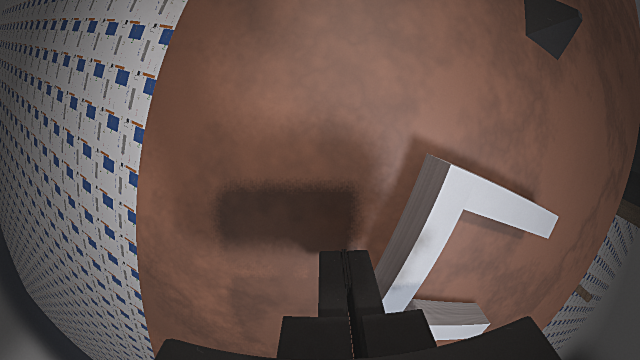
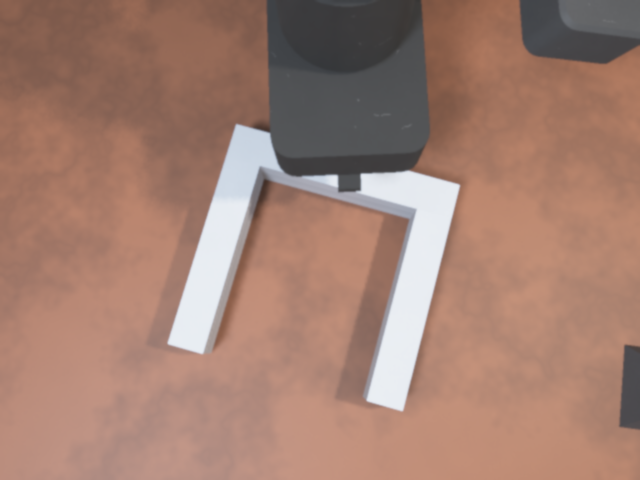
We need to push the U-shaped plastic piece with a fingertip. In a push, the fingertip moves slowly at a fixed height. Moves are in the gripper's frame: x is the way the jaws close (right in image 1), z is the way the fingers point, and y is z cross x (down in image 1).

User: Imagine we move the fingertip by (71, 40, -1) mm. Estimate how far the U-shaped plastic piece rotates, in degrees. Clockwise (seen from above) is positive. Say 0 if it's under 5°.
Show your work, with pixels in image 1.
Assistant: The push goes from (343, 265) to (446, 302).
In image 1, it goes mostly right.
The center of mass is at (451, 267). Projected to the push's height, it's at (454, 270).
The push's line passes below the center of mass.
Pushing right, below the center of mass, turns it counterclockwise.
Answer: -32

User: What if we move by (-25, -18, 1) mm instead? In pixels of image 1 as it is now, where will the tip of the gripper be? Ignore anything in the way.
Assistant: (292, 235)

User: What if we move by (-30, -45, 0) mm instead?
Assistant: (275, 182)

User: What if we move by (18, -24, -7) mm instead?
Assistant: (385, 231)
